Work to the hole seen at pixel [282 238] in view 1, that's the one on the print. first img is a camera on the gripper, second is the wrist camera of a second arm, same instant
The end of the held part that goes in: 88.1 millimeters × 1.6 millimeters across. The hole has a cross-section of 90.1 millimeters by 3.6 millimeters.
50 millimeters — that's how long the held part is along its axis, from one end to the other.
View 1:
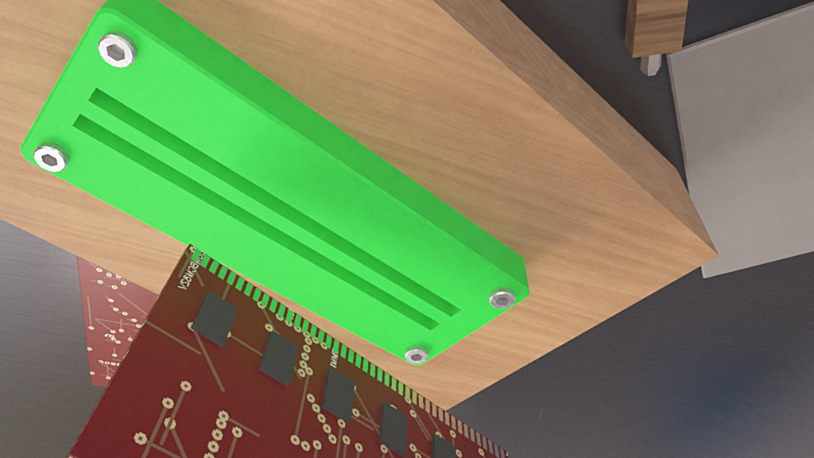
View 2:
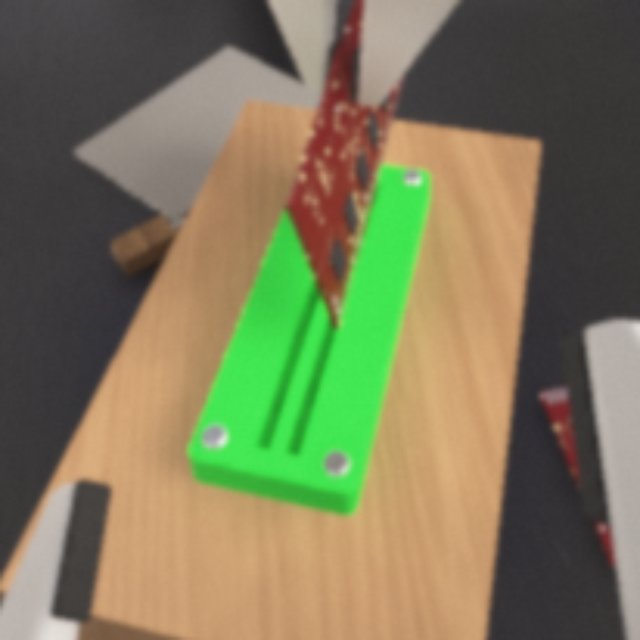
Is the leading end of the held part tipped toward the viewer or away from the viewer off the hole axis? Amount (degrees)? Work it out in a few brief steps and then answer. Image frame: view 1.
Leading end at (363, 360)
20 mm back along its center line: (356, 433)
If it were straight, that would be at (357, 446)
The difference has a component of 10.7 px toward the viewer
At about 2.65 px/mm, that's 10.7 / 2.65 = 4.0 mm
Its back end leans asin(4.0 / 20) = 12° that way, so its leading end points away from the viewer
Answer: away, 12°
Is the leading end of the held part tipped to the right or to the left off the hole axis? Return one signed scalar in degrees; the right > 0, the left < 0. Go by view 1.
+2
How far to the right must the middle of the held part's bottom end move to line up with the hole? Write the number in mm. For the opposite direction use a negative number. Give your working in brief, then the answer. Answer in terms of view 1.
Leading end at (363, 360), hole at (282, 238)
Gap along the axis ≈ 16.8 mm
Pushed straight in, it lands at (368, 301)
Its miss has a component of 93.2 px to the right
Scale that way ≈ 4.47 px/mm
Offset = 93.2 / 4.47 = 20.9 mm
Answer: -20.9
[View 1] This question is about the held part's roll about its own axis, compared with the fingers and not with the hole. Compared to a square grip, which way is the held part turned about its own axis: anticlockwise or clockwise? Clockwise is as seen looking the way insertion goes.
anticlockwise
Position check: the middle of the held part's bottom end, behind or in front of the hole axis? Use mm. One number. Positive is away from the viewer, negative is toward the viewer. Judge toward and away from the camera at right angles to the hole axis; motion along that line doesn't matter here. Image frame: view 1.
+16.6
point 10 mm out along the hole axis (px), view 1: (274, 273)
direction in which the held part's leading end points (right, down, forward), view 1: [0.01, -0.52, 0.86]
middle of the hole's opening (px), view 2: (339, 299)
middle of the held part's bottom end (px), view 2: (373, 187)
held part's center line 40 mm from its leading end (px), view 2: (343, 88)
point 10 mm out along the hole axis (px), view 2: (338, 274)
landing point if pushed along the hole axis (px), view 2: (373, 228)
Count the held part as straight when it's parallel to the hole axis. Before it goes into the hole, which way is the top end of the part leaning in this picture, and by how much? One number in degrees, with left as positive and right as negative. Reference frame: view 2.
11°
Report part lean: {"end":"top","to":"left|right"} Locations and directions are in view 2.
{"end":"top","to":"left"}
